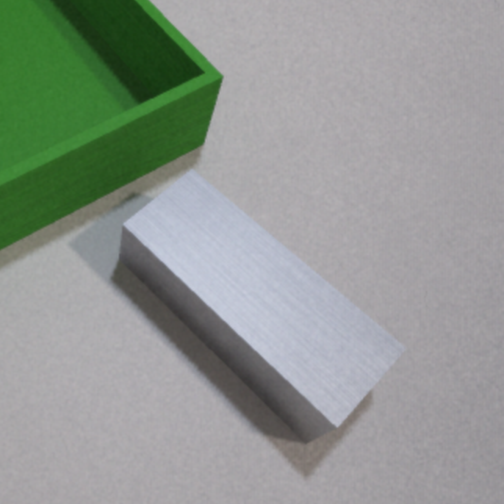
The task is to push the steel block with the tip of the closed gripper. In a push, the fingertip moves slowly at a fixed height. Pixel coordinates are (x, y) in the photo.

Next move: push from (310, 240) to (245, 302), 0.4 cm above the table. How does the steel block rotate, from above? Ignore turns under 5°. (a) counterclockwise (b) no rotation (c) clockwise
b
